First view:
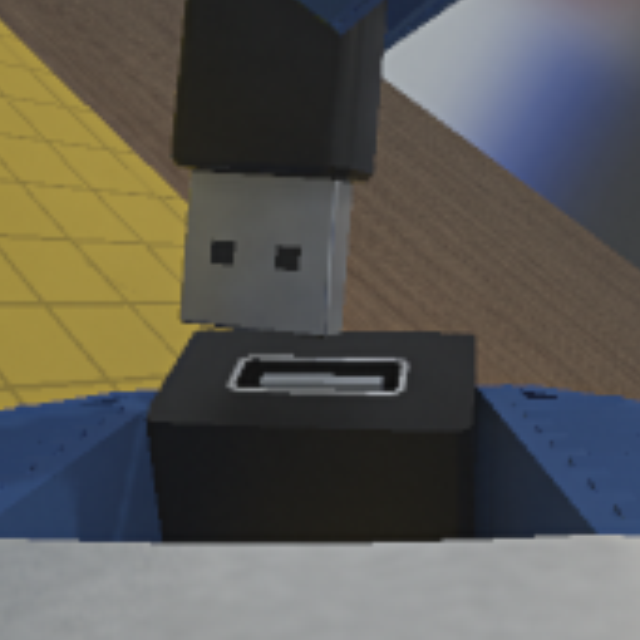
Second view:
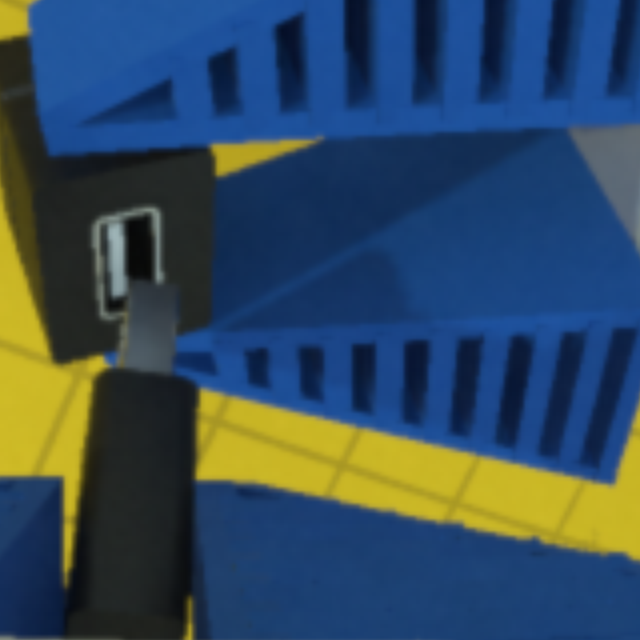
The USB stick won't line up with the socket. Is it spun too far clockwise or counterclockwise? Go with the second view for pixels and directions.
It's spun 9° too far clockwise.
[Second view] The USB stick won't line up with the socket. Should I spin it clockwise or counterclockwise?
Spin it 9° counterclockwise.
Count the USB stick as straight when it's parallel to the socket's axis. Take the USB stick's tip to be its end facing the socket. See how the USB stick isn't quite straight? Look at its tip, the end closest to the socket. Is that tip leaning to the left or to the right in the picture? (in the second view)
Right
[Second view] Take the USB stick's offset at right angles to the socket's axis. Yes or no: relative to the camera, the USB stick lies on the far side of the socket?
Yes
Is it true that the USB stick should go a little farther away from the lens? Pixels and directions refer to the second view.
No
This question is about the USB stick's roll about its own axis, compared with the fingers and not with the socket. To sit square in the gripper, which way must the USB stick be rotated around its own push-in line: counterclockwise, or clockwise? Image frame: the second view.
It must be rotated counterclockwise, by 8 degrees.
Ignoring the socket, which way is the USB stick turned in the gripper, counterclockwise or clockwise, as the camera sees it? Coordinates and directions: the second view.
It's turned clockwise in the gripper.
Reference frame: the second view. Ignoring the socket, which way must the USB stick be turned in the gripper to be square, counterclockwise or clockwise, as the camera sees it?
It must be turned counterclockwise in the gripper.
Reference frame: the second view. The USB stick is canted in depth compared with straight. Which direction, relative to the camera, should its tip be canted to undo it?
Toward the camera
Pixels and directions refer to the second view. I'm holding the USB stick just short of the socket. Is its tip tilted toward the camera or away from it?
Away from the camera.
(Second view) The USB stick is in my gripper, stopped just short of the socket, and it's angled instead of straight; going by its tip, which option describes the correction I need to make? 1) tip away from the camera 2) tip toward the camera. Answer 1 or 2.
2
